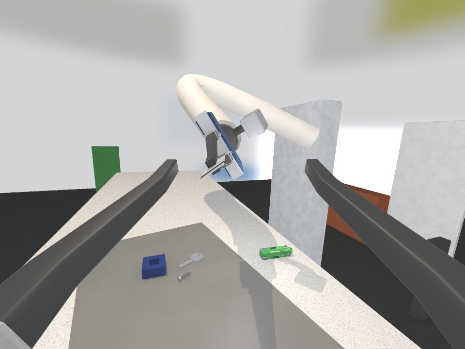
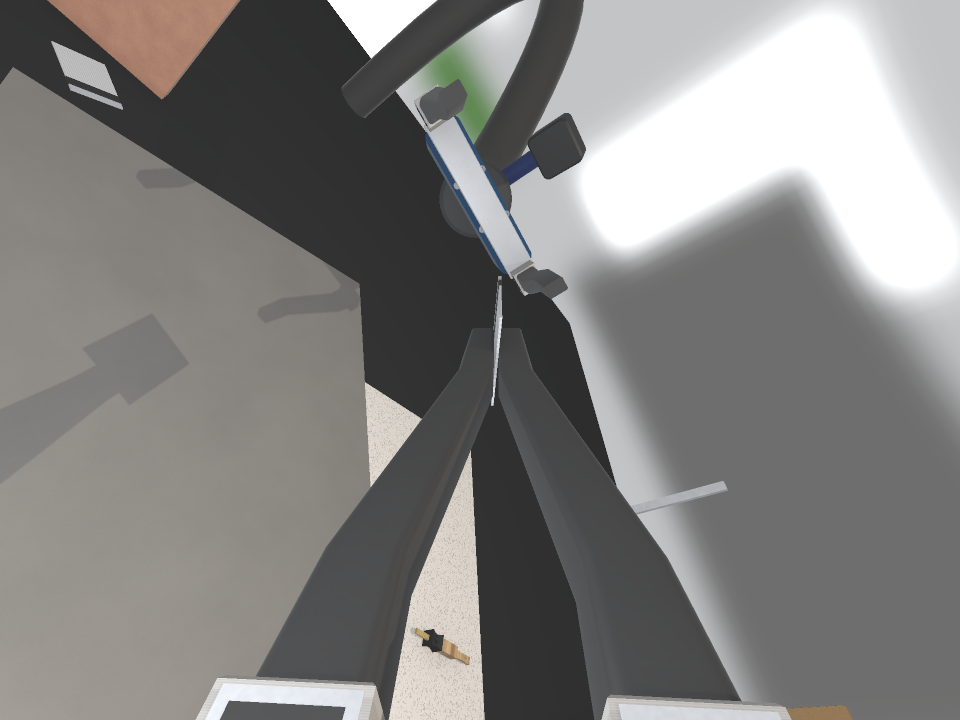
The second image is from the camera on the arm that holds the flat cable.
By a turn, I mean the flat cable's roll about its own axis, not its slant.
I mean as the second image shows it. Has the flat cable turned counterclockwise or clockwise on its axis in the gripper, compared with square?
clockwise

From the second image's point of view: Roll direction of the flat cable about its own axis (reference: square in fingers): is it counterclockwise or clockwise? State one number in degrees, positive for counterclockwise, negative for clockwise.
-5

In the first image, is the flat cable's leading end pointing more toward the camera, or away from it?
toward

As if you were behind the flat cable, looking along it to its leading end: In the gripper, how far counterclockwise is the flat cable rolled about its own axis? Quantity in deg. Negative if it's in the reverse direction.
-5

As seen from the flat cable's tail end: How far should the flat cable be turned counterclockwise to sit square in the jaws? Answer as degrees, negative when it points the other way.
5

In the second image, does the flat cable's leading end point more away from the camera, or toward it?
away
